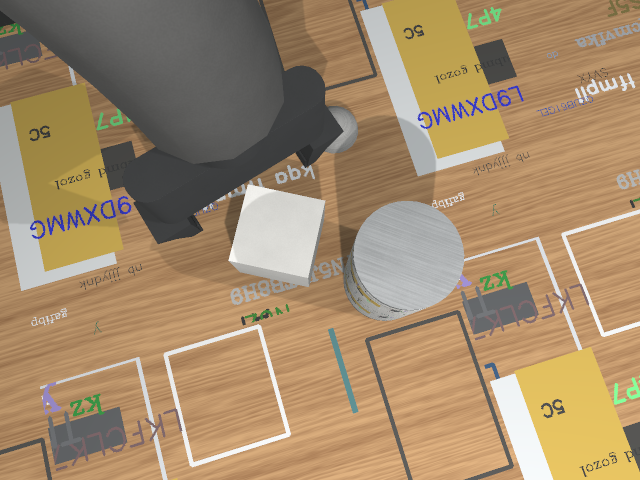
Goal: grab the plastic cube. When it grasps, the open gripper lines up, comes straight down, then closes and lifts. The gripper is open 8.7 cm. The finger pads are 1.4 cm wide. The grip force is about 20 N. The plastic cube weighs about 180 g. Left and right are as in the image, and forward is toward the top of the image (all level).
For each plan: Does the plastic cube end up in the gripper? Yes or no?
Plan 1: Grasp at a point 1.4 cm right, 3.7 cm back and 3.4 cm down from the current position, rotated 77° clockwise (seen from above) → Yes
